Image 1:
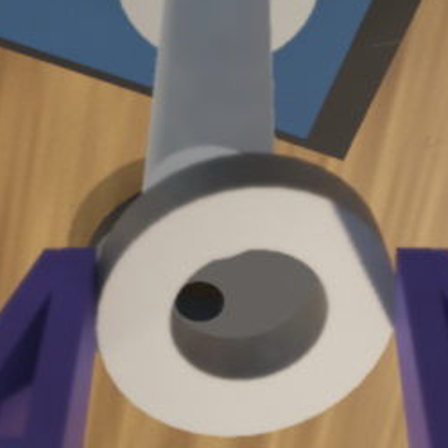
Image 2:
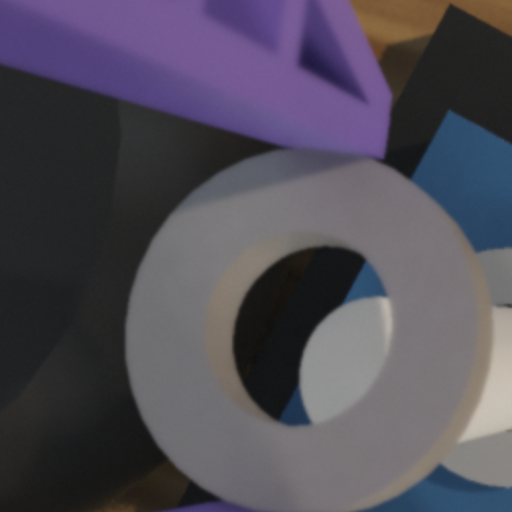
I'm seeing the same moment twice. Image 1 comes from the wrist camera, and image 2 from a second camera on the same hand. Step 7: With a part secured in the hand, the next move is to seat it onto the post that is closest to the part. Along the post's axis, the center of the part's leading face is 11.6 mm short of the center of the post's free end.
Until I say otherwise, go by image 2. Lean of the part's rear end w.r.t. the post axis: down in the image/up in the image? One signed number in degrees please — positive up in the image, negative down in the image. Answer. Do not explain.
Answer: 8

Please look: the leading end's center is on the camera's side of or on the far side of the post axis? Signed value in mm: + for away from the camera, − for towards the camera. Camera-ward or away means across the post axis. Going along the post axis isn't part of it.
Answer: 0.4

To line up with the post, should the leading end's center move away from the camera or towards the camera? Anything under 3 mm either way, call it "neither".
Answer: neither

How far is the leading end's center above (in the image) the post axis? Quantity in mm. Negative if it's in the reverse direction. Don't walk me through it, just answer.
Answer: 3.4

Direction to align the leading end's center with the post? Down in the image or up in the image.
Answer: down

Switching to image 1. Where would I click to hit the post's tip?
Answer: [209, 203]

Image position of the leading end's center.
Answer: [241, 274]

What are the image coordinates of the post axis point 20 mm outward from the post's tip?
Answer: [203, 353]

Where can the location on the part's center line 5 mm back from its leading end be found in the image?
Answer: [249, 313]

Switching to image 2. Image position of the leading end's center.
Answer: [320, 338]

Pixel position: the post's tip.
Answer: [376, 379]

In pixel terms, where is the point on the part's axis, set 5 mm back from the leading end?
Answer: [298, 328]

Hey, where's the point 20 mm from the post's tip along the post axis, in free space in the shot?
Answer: [286, 386]

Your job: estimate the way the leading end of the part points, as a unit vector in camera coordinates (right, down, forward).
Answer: [0.24, 0.13, 0.96]

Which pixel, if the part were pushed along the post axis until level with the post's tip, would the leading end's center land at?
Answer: [370, 337]

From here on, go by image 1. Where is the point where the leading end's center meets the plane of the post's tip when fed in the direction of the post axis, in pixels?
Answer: [241, 194]

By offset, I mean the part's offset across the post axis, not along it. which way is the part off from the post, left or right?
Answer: right

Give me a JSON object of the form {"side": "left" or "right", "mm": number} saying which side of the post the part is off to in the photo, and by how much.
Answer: {"side": "right", "mm": 3.2}
